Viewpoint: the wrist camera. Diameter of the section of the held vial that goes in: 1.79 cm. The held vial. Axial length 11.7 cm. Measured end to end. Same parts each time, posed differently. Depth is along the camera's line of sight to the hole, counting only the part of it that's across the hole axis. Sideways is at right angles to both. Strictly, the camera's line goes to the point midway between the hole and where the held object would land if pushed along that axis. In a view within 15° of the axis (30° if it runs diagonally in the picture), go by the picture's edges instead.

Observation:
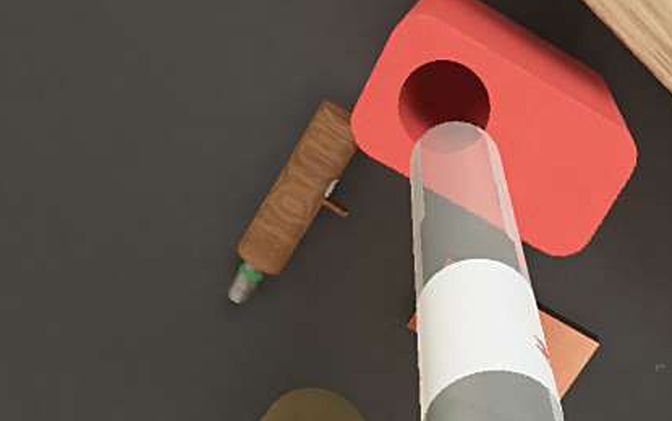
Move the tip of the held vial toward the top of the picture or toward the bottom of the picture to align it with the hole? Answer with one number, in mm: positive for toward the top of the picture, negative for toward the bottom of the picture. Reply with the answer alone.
+5.4
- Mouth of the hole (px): x=444, y=107
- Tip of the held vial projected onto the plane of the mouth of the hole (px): x=462, y=132

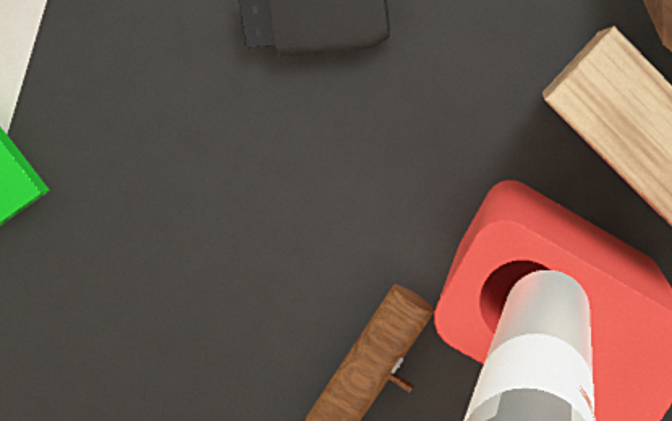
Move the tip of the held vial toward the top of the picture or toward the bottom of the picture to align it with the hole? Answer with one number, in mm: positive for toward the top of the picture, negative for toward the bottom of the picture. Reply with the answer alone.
-4.2
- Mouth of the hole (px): x=522, y=302
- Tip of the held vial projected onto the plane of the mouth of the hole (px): x=545, y=285

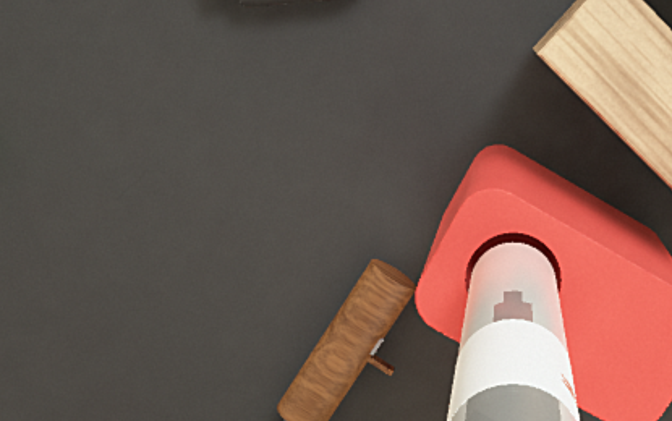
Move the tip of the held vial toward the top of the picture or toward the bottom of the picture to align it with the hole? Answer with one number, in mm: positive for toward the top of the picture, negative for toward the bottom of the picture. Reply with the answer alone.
0.0
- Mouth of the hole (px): x=513, y=280
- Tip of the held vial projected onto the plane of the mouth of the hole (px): x=513, y=280

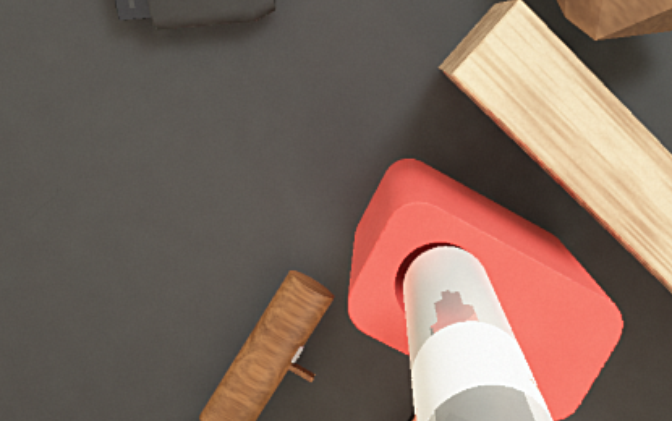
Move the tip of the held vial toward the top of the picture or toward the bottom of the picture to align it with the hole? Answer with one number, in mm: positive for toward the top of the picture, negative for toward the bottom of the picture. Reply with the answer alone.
-4.5
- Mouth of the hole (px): x=439, y=286
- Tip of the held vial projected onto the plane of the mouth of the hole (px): x=440, y=267

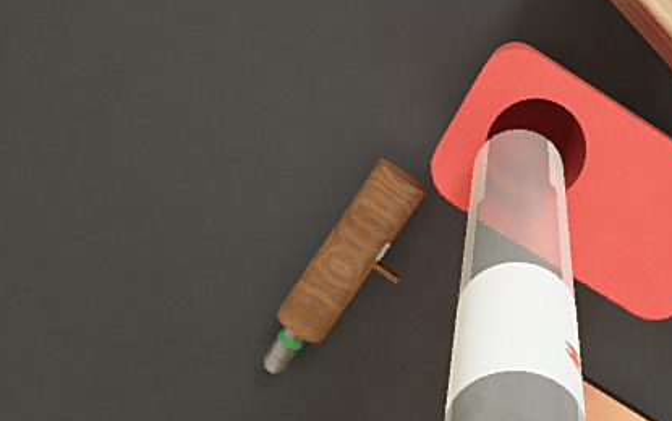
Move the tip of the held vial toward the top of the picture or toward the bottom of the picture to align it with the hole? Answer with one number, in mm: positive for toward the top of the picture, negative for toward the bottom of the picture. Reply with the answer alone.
+3.6
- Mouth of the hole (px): x=535, y=150
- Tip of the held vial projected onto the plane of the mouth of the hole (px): x=518, y=168

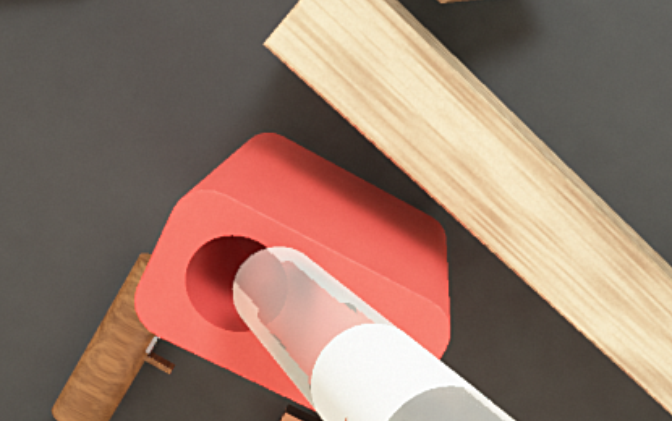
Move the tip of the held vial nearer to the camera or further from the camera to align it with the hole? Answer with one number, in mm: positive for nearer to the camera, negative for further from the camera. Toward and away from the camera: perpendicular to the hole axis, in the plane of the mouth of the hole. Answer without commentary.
-4.9
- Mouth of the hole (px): x=236, y=284
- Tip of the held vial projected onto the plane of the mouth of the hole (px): x=280, y=283

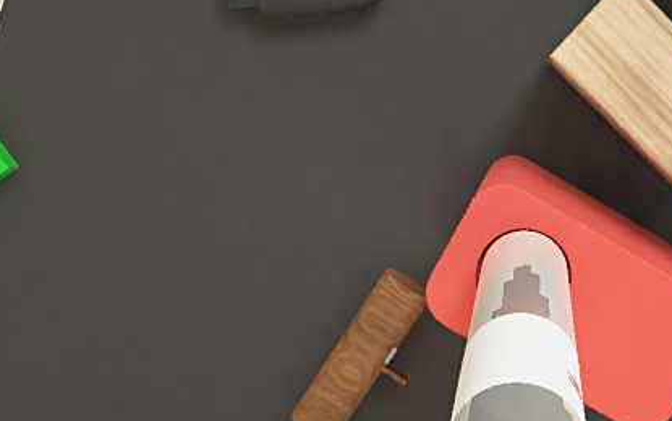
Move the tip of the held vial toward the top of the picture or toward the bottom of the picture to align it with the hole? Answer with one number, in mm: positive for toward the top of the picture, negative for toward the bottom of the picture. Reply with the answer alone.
-1.8
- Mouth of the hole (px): x=523, y=276
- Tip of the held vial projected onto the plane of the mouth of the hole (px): x=524, y=268

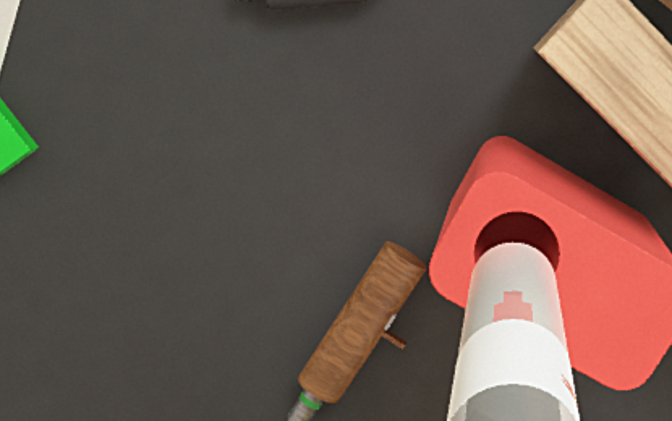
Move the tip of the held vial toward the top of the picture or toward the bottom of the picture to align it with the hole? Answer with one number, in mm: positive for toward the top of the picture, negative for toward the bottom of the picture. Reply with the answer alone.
-0.3
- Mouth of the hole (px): x=516, y=254
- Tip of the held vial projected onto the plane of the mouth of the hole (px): x=513, y=252
